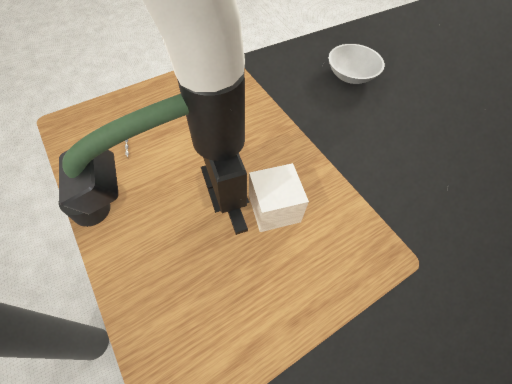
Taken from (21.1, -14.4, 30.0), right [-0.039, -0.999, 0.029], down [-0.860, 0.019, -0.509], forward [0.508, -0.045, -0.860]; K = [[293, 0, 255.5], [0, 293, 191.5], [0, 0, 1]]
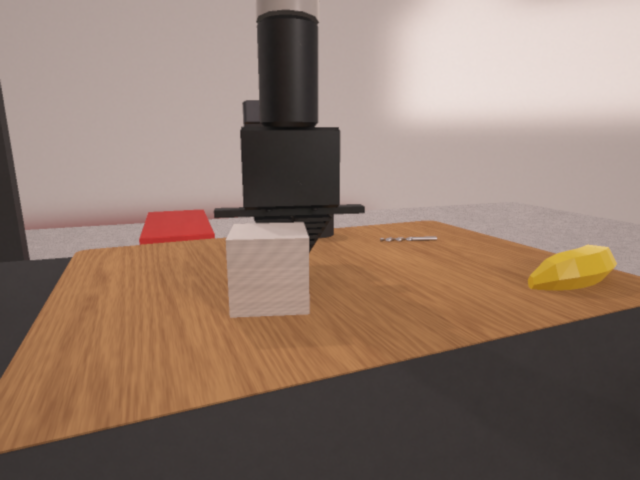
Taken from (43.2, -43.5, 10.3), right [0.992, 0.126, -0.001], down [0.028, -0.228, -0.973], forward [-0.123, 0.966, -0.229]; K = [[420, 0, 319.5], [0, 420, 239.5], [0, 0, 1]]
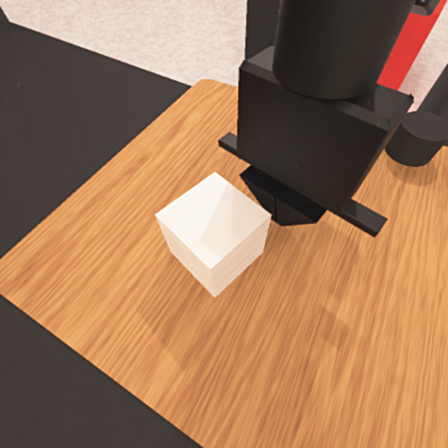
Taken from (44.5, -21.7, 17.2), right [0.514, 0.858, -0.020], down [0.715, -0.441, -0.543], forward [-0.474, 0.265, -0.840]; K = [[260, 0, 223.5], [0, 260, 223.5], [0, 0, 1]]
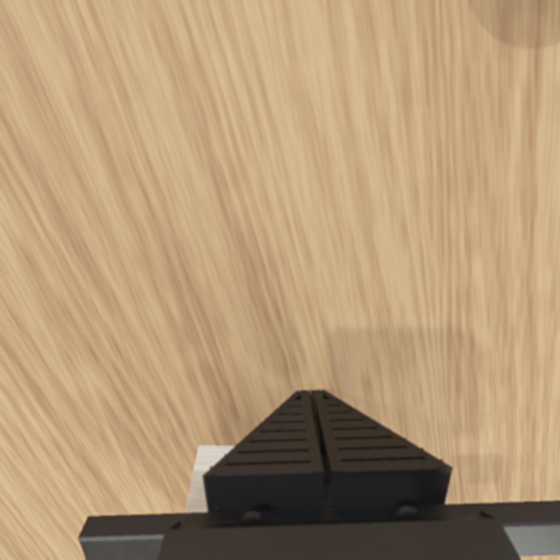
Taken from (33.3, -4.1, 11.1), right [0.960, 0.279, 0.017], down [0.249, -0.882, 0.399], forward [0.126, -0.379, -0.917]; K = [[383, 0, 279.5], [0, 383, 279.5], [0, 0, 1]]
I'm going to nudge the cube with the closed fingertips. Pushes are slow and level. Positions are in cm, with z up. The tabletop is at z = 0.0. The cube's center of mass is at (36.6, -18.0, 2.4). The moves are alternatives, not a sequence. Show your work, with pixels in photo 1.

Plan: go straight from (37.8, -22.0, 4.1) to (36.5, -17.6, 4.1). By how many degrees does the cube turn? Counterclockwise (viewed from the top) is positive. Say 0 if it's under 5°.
Center of mass: (276, 198)
Path: (314, 179) to (273, 191)
The line of the push goes through the center of mass.
That leaves almost no lever to turn it.
Answer: 0

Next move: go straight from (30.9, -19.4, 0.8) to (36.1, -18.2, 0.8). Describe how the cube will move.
Center of mass: (276, 198)
Path: (292, 253) to (276, 209)
Looking along the push, its line passes 0.1 cm right of the center of mass.
That leaves almost no lever to turn it.
Answer: It slides along with almost no turn.
